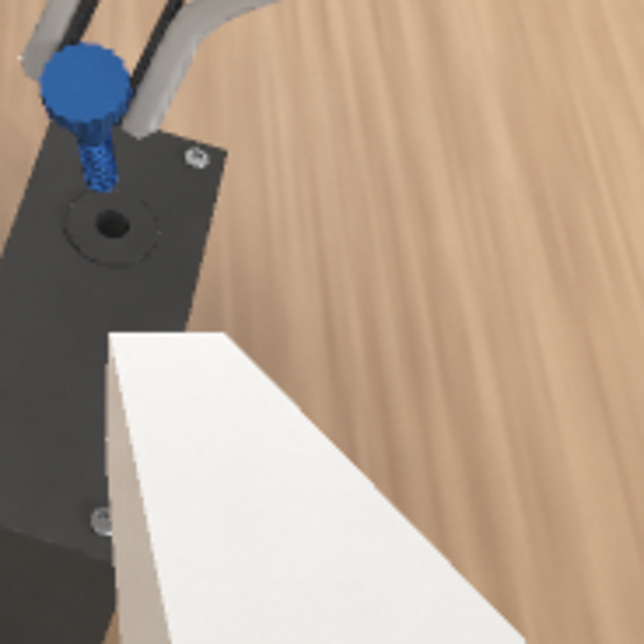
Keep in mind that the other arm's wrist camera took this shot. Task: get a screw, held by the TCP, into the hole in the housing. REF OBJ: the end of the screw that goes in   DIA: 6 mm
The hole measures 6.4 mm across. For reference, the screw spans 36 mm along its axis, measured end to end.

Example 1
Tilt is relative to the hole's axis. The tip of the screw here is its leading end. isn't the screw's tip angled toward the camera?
no

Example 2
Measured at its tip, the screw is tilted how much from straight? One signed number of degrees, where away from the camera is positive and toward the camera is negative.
+18°

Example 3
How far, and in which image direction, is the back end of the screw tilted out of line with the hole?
10° to the left

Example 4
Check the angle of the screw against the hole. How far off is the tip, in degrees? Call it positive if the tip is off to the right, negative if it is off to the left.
+10°

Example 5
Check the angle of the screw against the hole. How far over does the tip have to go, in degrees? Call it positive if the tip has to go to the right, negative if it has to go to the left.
-10°

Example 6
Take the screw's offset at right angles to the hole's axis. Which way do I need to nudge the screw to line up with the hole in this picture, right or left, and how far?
Right, 3.9 mm
